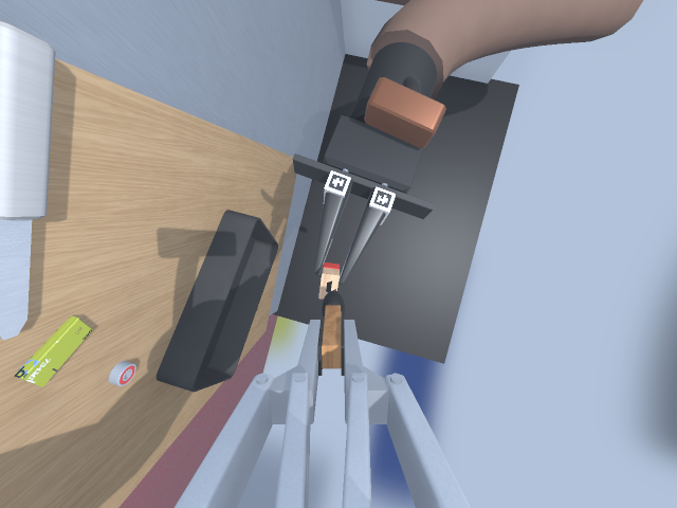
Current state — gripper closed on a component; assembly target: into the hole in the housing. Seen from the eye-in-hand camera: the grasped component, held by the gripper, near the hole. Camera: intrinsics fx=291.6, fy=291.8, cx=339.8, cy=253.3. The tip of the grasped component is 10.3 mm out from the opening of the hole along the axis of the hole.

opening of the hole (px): [328, 287]
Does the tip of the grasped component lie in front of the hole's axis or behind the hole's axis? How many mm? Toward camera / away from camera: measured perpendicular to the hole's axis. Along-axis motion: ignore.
1 mm behind
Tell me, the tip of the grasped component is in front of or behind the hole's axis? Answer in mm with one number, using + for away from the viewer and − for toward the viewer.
1
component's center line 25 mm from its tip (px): [333, 314]
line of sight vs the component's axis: 27.7 degrees
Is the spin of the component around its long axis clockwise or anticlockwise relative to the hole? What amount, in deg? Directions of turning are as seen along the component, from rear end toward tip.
8.4 degrees anticlockwise
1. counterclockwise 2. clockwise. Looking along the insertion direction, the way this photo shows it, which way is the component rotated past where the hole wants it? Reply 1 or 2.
1
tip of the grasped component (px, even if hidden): [334, 295]
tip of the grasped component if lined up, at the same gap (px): [328, 293]
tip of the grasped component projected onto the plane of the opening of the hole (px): [334, 288]
